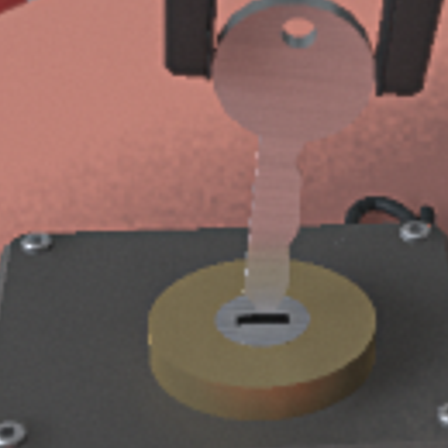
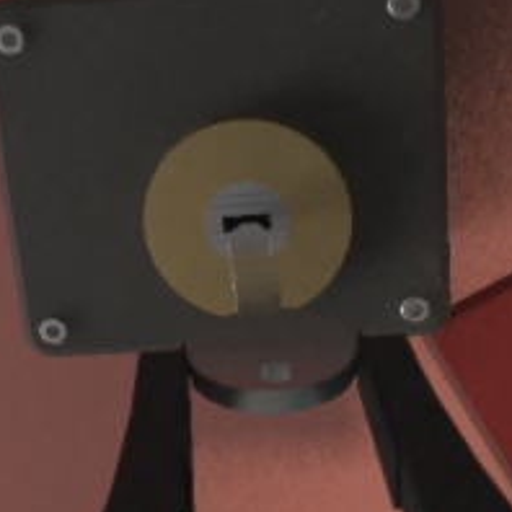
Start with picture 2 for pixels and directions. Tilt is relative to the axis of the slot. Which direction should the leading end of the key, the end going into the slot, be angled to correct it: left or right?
right

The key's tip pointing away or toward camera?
toward

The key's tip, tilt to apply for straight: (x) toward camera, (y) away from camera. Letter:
y

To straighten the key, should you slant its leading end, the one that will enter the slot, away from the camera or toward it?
away
